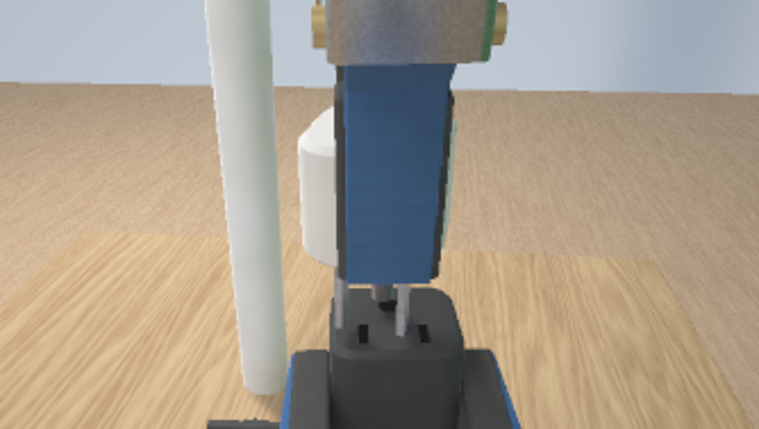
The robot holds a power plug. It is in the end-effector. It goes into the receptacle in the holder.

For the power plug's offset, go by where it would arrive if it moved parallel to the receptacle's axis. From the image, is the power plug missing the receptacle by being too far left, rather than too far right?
Yes

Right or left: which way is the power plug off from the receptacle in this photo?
It's off to the left.

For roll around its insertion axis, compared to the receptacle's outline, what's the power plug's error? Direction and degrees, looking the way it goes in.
Clockwise 14°
